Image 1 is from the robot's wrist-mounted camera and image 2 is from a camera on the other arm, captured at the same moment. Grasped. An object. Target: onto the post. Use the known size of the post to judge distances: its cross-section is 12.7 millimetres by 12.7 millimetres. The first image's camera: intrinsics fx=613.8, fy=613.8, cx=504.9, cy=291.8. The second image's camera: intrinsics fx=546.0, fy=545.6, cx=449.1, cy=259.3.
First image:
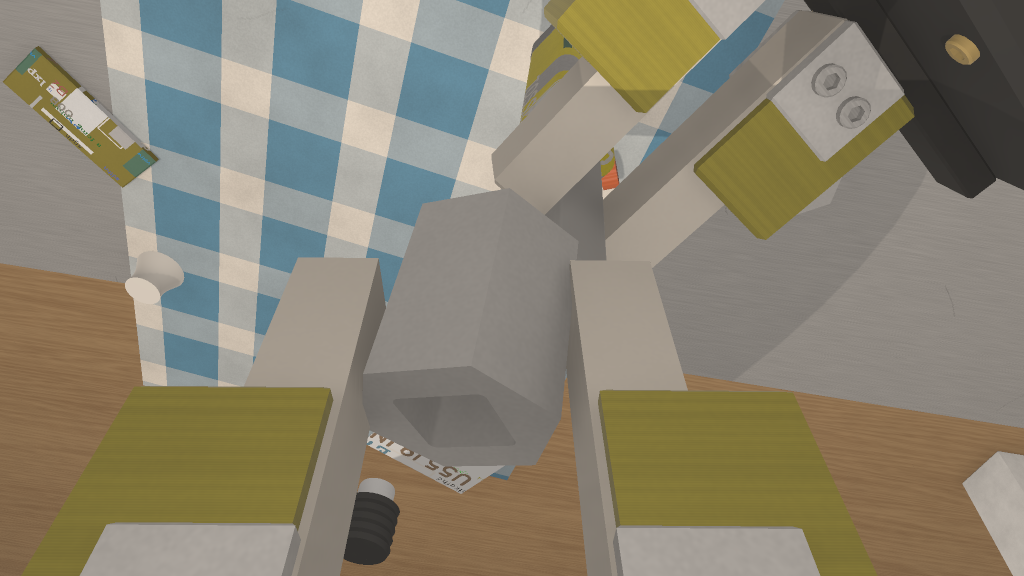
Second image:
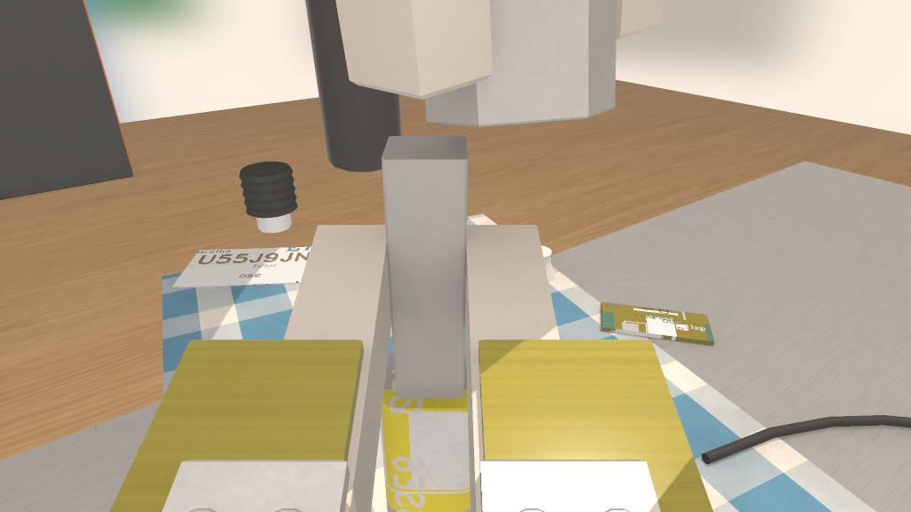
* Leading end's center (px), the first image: [493, 251]
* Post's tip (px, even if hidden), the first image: [559, 282]
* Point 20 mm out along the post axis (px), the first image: [556, 363]
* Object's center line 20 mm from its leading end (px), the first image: [471, 351]
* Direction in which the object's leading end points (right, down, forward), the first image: [0.15, -0.75, 0.64]
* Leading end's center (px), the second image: [520, 116]
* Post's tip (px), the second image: [426, 147]
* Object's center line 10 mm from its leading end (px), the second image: [518, 46]
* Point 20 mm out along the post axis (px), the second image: [423, 5]
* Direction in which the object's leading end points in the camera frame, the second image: [0.08, 0.94, 0.32]
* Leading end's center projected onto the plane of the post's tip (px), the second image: [518, 145]
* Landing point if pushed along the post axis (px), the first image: [496, 236]
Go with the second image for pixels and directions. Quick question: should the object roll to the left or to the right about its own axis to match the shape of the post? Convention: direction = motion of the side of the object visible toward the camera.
Right
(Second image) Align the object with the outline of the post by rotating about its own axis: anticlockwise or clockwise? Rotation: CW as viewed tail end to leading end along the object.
Anticlockwise
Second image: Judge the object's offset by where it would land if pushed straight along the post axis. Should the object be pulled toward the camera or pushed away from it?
pulled
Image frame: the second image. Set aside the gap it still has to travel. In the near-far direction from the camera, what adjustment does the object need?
Move it nearer the camera.
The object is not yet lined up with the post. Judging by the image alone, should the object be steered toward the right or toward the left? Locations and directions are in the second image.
Toward the left
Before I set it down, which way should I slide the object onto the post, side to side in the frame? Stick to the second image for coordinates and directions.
Left
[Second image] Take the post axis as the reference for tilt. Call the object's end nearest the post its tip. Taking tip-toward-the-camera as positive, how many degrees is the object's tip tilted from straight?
9 degrees
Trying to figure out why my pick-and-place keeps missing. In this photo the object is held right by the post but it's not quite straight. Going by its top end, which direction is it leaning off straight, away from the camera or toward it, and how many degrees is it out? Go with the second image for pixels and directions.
Away from the camera, 9°
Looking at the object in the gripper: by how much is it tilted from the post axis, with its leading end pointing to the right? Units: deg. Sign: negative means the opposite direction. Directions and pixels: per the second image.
5
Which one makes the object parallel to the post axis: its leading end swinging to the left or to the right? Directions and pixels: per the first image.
Left
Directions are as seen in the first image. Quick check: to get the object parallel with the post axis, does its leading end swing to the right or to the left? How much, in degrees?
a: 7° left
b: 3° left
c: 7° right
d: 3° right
b
